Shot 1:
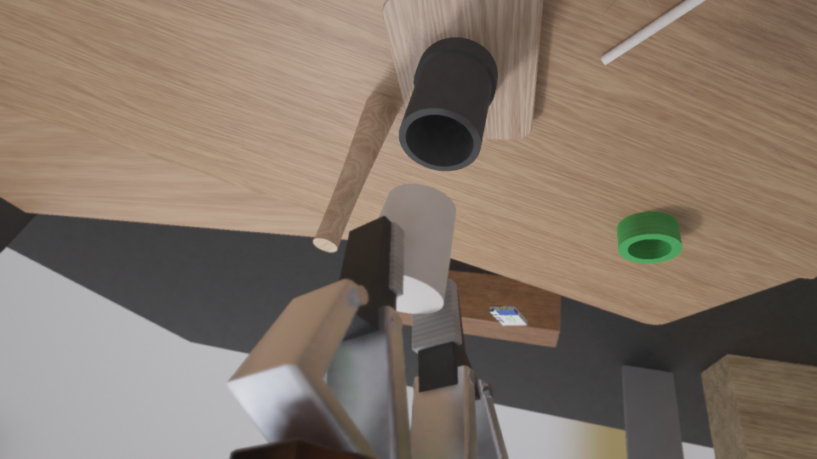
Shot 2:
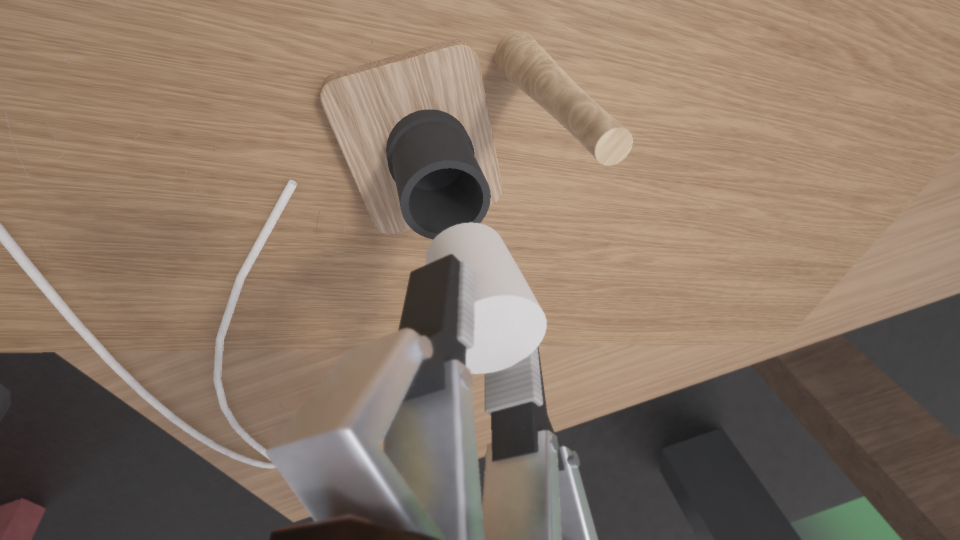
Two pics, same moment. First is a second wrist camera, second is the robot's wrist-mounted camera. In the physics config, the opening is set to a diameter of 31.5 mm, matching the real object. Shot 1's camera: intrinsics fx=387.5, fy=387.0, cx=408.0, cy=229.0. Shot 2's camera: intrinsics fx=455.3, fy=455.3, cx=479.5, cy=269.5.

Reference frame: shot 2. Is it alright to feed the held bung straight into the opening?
Yes. It's lined up and straight, so slide it straight in.
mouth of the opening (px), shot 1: (439, 142)
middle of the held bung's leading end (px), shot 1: (421, 207)
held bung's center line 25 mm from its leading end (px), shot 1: (406, 260)
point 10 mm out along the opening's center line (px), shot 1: (434, 158)
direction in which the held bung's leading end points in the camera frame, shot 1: [0.23, -0.82, 0.53]
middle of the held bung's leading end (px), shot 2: (465, 256)
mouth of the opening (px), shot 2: (446, 202)
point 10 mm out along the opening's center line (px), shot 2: (450, 215)
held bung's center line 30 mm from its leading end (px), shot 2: (485, 315)
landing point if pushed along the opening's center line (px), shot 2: (446, 202)
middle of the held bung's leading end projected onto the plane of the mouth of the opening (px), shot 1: (438, 142)
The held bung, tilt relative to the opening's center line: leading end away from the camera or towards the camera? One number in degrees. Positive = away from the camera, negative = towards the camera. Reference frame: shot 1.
0
